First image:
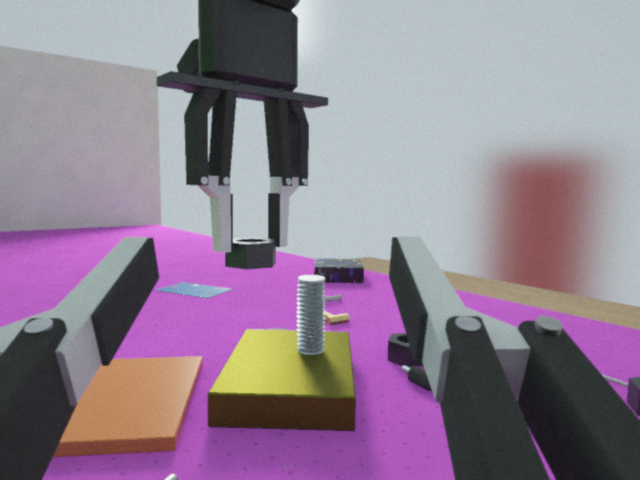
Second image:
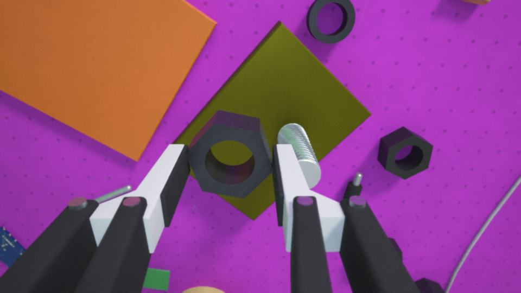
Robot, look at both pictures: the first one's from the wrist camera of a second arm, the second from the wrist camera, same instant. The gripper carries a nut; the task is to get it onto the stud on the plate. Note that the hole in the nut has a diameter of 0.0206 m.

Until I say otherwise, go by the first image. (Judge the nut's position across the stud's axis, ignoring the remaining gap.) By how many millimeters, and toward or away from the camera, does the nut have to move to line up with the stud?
3 mm away from the camera.

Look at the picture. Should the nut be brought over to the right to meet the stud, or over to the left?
right

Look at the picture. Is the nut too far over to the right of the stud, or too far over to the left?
left
